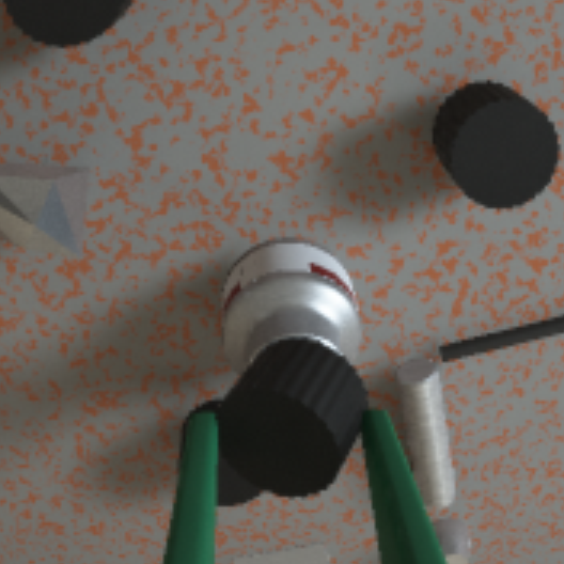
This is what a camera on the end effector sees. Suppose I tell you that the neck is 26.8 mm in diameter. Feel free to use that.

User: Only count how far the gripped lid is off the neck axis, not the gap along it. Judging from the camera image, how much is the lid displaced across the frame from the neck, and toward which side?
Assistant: 2.6 mm toward the right
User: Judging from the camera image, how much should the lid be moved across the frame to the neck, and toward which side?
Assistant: 2.6 mm toward the left
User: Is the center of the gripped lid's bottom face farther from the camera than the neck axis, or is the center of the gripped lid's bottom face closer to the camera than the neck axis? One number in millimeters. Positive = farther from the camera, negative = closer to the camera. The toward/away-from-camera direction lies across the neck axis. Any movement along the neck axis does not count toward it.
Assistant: -3.8
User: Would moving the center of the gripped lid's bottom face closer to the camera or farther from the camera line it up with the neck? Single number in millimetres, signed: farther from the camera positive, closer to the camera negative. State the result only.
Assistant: 3.8
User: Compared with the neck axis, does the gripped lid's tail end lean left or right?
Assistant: left
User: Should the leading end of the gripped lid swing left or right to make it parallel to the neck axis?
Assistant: left
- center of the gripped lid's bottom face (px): [308, 393]
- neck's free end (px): [296, 376]
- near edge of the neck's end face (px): [291, 336]
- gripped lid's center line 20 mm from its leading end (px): [277, 440]
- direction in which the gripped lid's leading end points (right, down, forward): [0.41, -0.49, 0.77]
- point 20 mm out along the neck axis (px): [301, 423]
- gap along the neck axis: 13.0 mm
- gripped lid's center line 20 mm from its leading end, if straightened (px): [314, 445]
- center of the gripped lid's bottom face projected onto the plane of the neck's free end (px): [304, 363]
